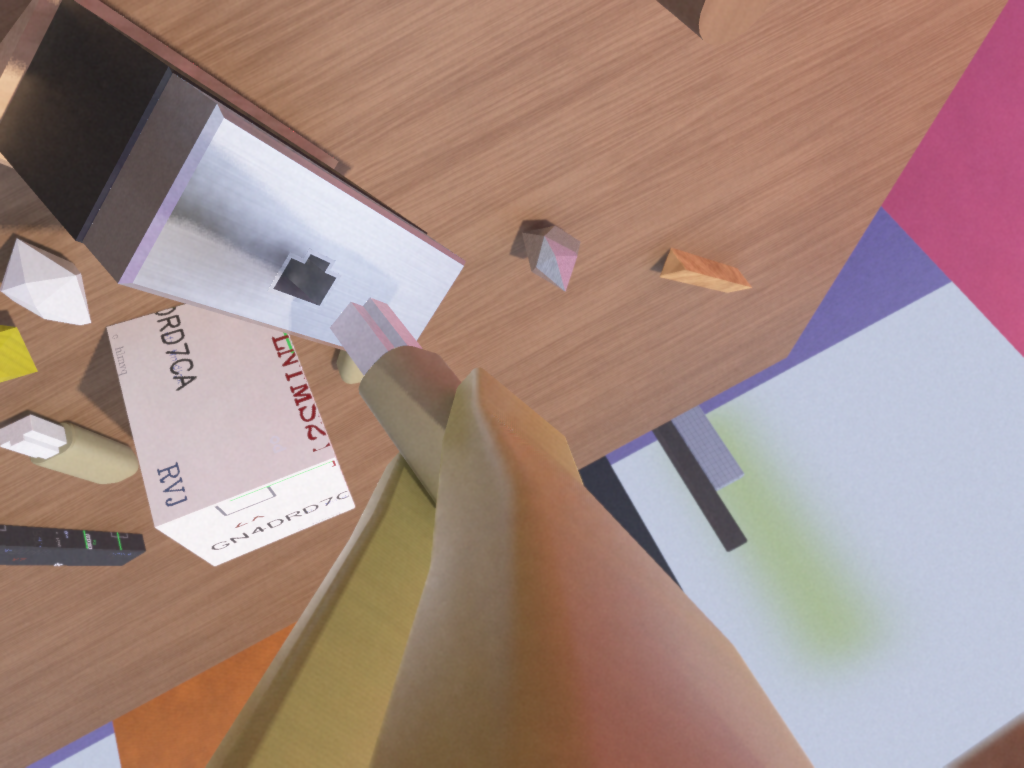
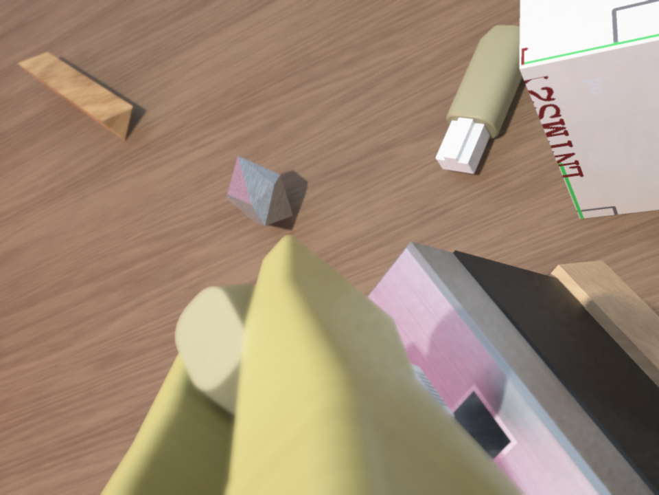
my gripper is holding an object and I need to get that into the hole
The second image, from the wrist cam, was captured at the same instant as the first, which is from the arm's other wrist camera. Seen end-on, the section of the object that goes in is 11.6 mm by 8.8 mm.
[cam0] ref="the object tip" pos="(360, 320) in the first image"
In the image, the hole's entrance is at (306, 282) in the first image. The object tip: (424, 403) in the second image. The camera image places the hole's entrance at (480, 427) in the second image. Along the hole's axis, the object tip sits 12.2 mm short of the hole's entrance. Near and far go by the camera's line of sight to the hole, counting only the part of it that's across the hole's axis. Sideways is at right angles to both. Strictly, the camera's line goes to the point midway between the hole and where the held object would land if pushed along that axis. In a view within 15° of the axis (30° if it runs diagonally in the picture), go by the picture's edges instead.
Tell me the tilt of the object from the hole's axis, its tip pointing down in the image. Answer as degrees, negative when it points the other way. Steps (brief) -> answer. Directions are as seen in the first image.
Tip at (360, 320)
20 mm back along its center line: (414, 392)
If it were straight, that would be at (426, 376)
The difference has a component of 19.9 px down in the image
At about 5.61 px/mm, that's 19.9 / 5.61 = 3.5 mm
Its tail end leans asin(3.5 / 20) = 10° that way, so its tip points up in the image
Final answer: -10
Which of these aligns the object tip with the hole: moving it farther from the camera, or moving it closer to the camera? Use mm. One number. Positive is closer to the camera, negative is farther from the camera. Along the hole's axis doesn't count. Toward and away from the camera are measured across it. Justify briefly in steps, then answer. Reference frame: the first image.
The first image: tip at (360, 320), hole at (306, 282)
The second image: tip at (424, 403), hole at (480, 427)
Let g be the gap along the axis, d the offset away from the first image's camera, and s the offset downward in the first image
s ≈ -1.3 mm
In the first image it looks 12.0 mm out along the axis: 0.67 g + 0.74 d + 0.01 s = 12.0
In the second image it looks -4.2 mm across the axis (down is positive): -0.91 d - 0.42 s = -4.2
Solving: g = 12.2 mm, d = 5.2 mm
Final answer: 5.2
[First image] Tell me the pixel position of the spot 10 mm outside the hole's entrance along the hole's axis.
(334, 307)
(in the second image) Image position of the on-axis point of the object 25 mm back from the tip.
(340, 377)
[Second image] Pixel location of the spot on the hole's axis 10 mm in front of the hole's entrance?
(447, 427)
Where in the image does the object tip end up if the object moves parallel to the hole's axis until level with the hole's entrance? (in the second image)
(464, 404)
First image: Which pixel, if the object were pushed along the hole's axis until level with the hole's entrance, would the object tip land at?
(325, 291)
